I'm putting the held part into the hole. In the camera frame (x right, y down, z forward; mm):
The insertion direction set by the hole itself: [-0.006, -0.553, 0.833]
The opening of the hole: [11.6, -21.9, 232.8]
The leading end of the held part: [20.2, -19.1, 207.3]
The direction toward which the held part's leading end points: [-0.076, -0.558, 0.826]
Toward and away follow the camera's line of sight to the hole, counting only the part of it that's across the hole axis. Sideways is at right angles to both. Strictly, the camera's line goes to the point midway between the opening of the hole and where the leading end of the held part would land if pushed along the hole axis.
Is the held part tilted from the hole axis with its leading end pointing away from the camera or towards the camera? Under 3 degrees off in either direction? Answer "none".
none
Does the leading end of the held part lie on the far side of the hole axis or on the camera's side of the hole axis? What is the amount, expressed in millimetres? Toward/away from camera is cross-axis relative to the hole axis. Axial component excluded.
10 mm to the camera's side
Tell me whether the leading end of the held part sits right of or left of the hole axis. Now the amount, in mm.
10 mm right
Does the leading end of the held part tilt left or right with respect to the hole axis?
Left
